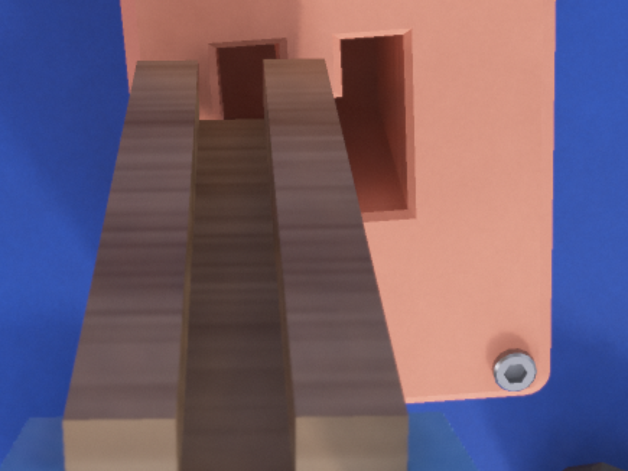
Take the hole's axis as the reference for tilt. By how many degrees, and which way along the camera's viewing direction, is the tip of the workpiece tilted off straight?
5° away from the camera
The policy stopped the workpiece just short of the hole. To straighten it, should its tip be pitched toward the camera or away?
Its tip should be pitched toward the camera.
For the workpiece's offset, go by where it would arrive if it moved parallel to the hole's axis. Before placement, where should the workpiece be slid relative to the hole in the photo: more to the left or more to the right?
It should be slid more to the right.
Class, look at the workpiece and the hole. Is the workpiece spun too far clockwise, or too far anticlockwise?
clockwise
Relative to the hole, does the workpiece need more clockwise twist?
No.
